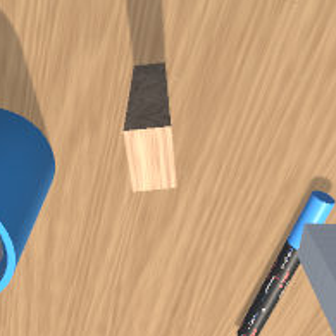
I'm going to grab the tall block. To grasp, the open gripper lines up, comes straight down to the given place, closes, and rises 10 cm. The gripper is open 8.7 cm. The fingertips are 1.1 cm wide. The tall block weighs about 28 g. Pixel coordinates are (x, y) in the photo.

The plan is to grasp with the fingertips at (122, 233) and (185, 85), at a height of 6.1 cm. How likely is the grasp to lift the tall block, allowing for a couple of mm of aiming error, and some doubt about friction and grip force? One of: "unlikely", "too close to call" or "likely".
too close to call
